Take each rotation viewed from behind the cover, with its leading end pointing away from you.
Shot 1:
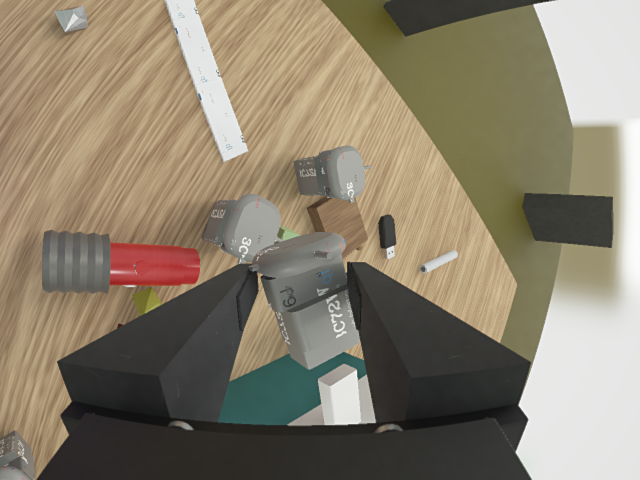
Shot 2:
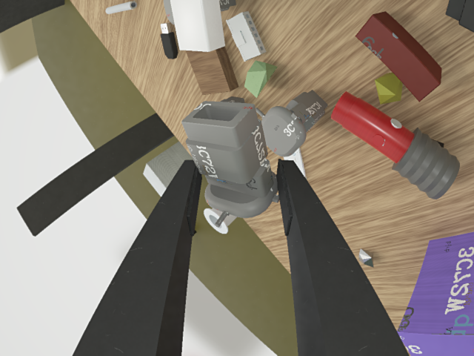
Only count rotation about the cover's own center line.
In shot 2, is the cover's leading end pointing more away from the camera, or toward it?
Toward

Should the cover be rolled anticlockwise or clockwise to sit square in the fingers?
Clockwise

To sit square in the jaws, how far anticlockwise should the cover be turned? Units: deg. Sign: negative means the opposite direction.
-30
